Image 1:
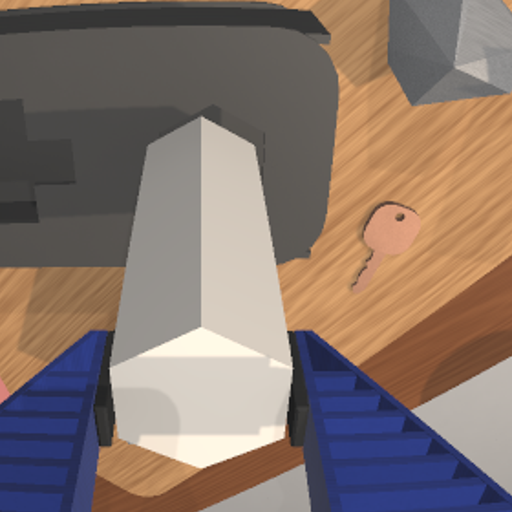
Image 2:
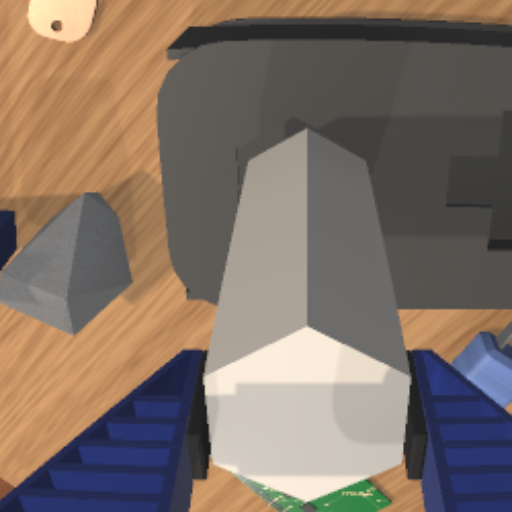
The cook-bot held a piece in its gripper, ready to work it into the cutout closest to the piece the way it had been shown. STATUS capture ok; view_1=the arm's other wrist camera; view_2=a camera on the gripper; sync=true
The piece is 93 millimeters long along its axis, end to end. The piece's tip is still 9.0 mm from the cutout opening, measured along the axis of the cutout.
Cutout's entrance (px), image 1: (212,159)
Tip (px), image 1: (201,172)
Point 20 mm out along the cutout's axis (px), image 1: (213,189)
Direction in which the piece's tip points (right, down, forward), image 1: [0.00, -0.61, 0.79]
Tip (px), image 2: (307,191)
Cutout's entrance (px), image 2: (294,179)
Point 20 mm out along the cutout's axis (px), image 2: (293,208)
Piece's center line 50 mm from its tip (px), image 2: (307,284)
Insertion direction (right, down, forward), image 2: [0.00, -0.54, 0.84]
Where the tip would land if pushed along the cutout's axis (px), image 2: (307,179)
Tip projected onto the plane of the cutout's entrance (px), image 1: (201,159)

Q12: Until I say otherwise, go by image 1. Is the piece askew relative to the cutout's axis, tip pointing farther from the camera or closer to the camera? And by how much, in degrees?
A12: 0°

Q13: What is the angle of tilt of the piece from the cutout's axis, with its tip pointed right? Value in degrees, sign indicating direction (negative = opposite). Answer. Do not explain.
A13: 0

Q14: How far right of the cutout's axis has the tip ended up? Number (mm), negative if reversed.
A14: -3.4

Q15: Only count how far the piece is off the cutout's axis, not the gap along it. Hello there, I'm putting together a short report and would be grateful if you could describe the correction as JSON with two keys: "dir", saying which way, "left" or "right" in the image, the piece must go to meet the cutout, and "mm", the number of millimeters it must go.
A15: {"dir": "right", "mm": 3.4}
